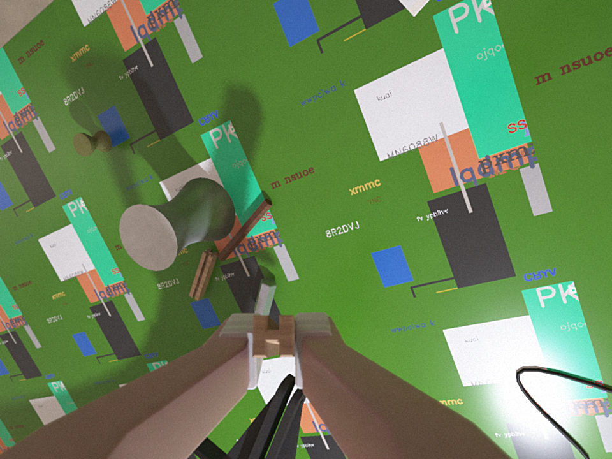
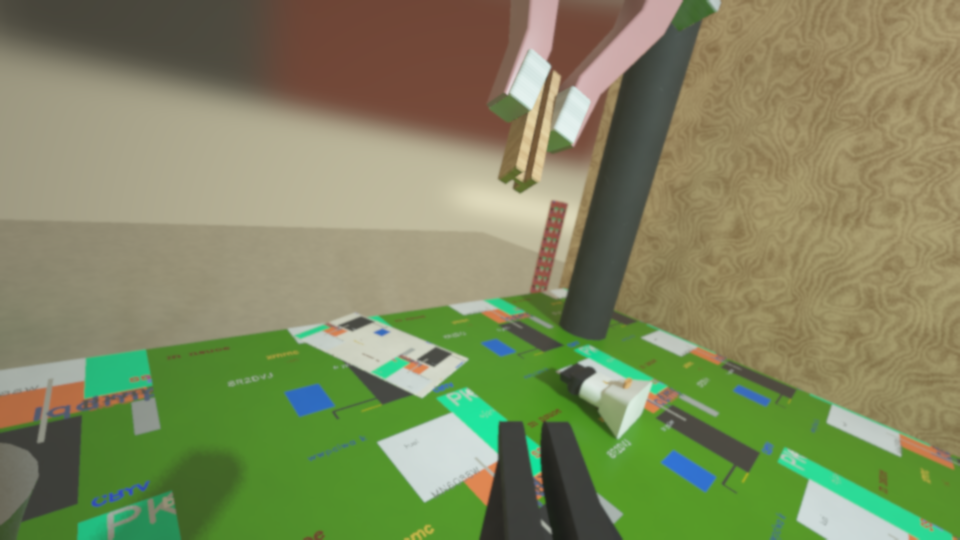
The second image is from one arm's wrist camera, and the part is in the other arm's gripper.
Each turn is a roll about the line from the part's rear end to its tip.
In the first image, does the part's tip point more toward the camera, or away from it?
away
